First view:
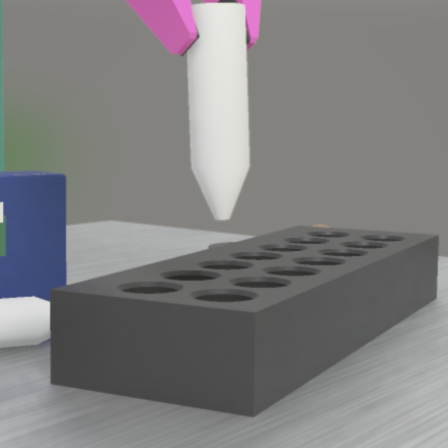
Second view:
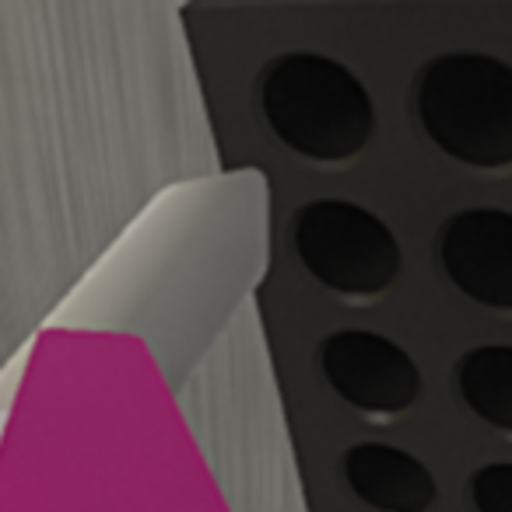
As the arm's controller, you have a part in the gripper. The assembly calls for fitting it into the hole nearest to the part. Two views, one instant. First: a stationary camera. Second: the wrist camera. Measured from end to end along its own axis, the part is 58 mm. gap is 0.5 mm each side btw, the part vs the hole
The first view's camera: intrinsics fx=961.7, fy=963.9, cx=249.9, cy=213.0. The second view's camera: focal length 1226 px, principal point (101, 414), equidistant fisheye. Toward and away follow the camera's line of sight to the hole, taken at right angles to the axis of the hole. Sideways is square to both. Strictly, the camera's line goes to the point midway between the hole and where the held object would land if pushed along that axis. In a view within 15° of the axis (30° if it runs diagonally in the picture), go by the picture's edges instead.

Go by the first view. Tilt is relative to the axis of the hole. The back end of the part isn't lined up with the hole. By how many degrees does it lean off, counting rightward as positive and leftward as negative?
-2.5°
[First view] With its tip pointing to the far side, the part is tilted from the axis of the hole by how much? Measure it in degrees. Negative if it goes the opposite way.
-0.2
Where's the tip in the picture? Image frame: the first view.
(222, 219)
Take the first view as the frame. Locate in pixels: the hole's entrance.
(223, 295)
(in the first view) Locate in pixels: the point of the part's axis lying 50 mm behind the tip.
(216, 37)
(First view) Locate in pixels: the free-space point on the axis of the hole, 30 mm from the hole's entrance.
(225, 189)
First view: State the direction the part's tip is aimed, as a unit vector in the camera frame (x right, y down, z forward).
[0.03, 0.99, 0.10]
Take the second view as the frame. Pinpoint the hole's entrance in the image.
(313, 113)
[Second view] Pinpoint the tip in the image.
(252, 182)
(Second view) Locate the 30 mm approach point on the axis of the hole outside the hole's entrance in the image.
(223, 219)
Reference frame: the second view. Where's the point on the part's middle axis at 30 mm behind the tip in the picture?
(150, 310)
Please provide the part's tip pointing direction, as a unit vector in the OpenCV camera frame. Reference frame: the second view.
[0.47, -0.62, 0.63]
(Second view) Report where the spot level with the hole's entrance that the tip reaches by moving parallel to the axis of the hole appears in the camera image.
(315, 108)
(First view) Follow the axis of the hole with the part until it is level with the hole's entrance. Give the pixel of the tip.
(221, 295)
